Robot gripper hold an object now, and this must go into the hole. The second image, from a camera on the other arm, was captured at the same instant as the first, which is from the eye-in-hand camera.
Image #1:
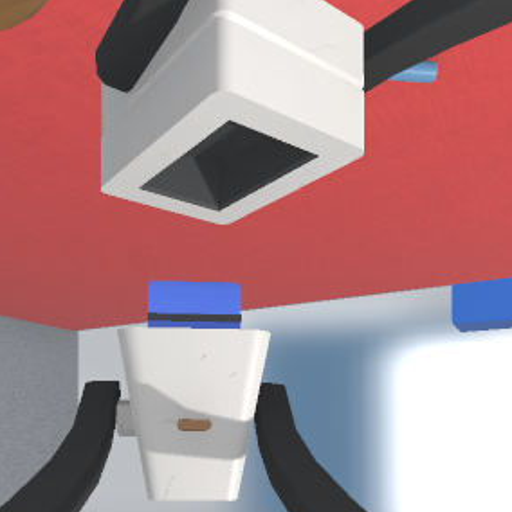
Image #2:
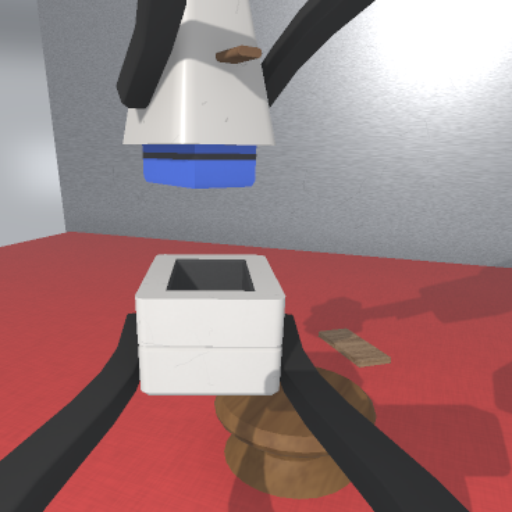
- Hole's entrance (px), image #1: [223, 173]
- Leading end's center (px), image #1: [193, 299]
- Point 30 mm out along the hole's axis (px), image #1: [222, 328]
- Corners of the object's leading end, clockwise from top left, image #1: [150, 280], [238, 282], [228, 313], [157, 312]
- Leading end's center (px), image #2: [196, 184]
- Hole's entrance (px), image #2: [210, 273]
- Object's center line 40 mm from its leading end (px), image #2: [195, 8]
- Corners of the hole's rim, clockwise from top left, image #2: [178, 259], [243, 260], [251, 290], [169, 289]
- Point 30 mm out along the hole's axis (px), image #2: [211, 146]
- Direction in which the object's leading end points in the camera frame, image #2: [-0.01, 0.93, 0.38]
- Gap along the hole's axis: 20.6 mm
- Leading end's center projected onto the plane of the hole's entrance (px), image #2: [196, 258]
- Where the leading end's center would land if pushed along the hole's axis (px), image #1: [194, 206]
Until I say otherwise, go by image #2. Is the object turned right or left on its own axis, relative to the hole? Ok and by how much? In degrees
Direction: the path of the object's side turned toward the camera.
Right, 32°
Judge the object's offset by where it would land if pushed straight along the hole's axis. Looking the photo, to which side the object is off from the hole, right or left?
Left
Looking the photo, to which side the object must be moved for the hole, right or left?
Right
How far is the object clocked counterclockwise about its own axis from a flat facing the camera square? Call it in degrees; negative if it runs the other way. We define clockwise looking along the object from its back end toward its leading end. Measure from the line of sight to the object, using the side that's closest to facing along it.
30
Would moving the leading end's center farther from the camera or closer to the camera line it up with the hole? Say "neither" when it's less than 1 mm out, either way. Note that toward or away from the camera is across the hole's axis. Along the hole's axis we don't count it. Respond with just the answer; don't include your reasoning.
Closer
